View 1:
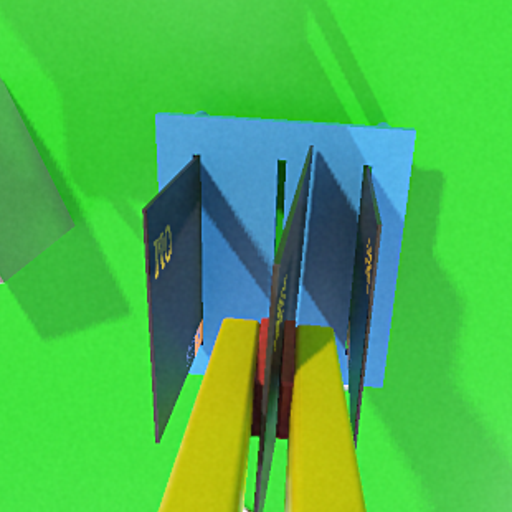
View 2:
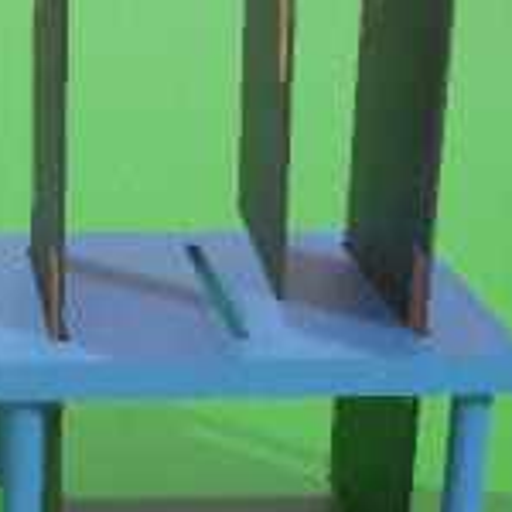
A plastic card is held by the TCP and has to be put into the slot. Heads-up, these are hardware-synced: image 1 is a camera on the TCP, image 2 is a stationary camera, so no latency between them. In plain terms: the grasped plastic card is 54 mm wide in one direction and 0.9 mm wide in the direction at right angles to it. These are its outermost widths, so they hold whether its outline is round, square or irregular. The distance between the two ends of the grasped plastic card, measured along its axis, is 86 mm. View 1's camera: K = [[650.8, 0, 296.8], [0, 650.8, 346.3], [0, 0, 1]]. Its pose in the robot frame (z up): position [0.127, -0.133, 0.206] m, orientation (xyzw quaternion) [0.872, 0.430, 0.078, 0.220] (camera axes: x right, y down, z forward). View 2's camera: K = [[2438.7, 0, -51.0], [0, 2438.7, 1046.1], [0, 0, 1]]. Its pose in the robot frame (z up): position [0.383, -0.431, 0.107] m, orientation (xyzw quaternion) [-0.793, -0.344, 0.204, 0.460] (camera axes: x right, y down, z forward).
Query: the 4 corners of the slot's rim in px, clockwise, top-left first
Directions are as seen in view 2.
(183, 245), (198, 244), (251, 338), (232, 338)
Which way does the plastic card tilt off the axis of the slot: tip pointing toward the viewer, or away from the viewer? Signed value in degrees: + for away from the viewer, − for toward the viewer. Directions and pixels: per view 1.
-1
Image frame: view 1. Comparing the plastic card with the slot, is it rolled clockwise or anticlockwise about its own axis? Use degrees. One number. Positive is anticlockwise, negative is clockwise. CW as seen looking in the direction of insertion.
-2
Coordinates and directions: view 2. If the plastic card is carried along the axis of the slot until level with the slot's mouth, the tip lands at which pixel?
(257, 278)
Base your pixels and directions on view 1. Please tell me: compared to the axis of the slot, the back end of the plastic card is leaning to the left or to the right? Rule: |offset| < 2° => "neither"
neither
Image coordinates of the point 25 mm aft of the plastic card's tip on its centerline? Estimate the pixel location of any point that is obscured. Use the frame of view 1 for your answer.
(294, 282)
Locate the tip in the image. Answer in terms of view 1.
(301, 248)
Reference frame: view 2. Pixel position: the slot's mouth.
(214, 288)
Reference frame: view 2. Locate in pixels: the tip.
(259, 252)
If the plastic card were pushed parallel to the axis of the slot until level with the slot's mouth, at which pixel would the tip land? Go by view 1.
(302, 244)
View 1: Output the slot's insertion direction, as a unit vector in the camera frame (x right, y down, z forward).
[0.05, -0.45, 0.89]
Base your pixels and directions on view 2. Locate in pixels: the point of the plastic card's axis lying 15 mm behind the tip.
(263, 133)
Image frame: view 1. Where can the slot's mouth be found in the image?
(277, 261)
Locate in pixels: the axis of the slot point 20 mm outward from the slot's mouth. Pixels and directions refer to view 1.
(271, 288)
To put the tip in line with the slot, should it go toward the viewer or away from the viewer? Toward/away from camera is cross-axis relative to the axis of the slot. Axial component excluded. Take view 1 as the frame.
away
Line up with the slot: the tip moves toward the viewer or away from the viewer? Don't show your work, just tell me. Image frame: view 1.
away
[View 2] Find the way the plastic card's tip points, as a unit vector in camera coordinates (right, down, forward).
[0.03, 0.86, 0.50]
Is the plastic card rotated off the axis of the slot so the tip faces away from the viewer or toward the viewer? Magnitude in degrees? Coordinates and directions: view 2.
1° away
